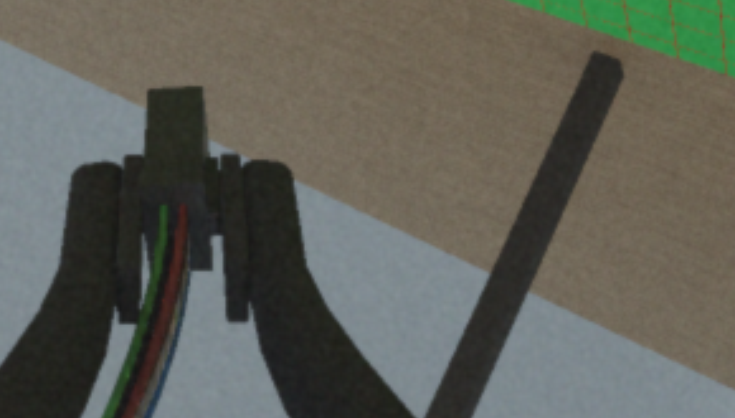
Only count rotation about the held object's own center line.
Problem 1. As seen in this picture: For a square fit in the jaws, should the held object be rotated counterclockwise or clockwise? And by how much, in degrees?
4° clockwise
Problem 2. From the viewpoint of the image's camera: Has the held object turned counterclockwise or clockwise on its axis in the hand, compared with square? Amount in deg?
4° counterclockwise
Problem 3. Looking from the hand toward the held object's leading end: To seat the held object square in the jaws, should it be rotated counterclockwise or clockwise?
Clockwise
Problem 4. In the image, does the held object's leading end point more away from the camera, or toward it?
Away
